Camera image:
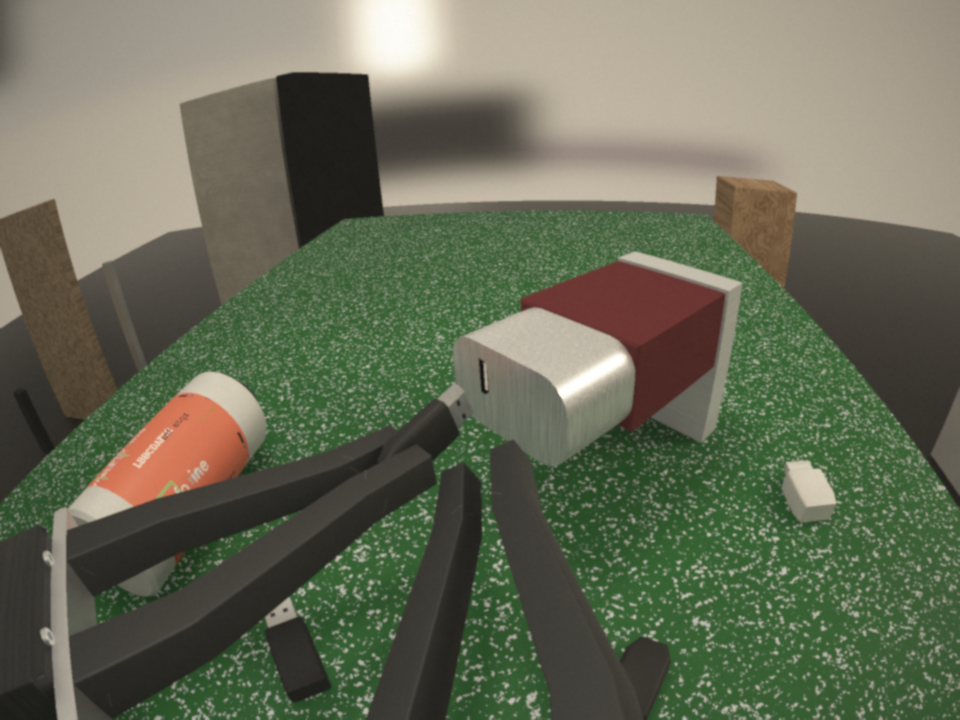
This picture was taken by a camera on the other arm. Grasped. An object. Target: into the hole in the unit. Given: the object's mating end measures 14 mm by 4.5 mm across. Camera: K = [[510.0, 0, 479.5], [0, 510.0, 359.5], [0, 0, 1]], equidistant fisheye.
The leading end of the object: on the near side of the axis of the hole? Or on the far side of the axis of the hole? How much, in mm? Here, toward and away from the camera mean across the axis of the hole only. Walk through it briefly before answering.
Tip at [465, 400], hole at [484, 377]
Gap along the axis ≈ 11.7 mm
Pushed straight in, it lands at [490, 387]
Its miss has a component of 1.8 px to the near side
Scale that way ≈ 1.47 px/mm
Offset = 1.8 / 1.47 = 1.2 mm
Answer: near side, 1.2 mm
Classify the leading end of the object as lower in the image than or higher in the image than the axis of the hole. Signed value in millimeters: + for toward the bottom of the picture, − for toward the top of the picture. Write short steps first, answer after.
Tip at [465, 400], hole at [484, 377]
Gap along the axis ≈ 11.7 mm
Pushed straight in, it lands at [490, 387]
Its miss has a component of 11.4 px toward the bottom of the picture
Scale that way ≈ 2.8 px/mm
Offset = 11.4 / 2.8 = 4.1 mm
Answer: 4.1
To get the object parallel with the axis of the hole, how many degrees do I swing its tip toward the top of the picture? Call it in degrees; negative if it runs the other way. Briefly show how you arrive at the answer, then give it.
Tip at [465, 400]
20 mm back along its center line: [425, 437]
If it were straight, that would be at [417, 423]
The difference has a component of 16.1 px toward the bottom of the picture
At about 3.05 px/mm, that's 16.1 / 3.05 = 5.3 mm
Its back end leans asin(5.3 / 20) = 15° that way, so its tip points toward the top of the picture
Answer: -15
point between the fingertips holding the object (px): [412, 453]
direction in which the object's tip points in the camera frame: [0.65, -0.59, 0.48]
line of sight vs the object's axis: 66 degrees
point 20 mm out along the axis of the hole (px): [438, 399]
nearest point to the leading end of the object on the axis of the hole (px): [458, 390]
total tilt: 16 degrees
